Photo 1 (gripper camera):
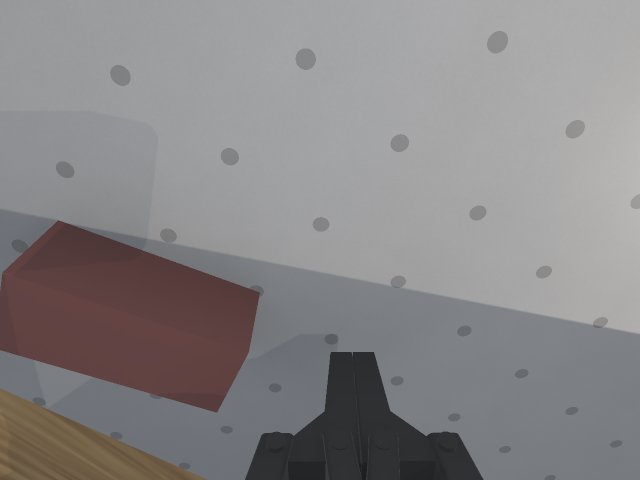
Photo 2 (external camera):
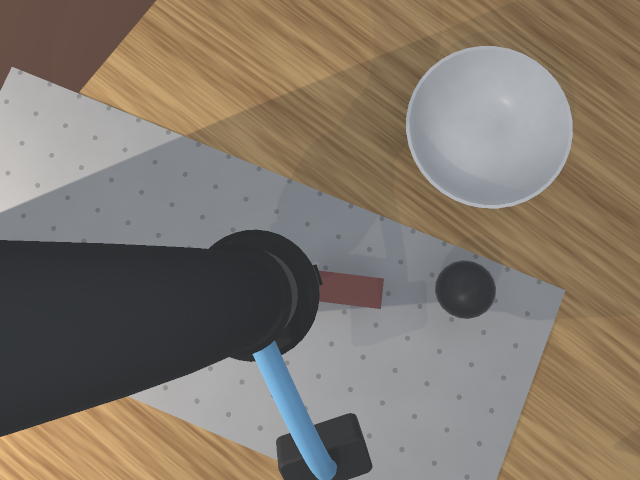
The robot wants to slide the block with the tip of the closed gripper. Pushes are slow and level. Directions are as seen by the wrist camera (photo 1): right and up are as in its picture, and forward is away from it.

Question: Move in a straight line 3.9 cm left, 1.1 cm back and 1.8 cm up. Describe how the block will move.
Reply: It slides, and turns counterclockwise by about 15° (seen from above).

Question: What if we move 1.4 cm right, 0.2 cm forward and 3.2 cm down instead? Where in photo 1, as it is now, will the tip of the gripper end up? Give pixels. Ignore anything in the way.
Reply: (395, 473)

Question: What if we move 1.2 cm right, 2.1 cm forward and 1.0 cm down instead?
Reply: (381, 383)

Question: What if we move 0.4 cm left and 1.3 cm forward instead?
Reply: (337, 363)

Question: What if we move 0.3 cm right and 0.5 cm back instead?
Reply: (362, 380)

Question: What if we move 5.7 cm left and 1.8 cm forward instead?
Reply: (184, 359)

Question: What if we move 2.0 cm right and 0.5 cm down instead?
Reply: (417, 392)
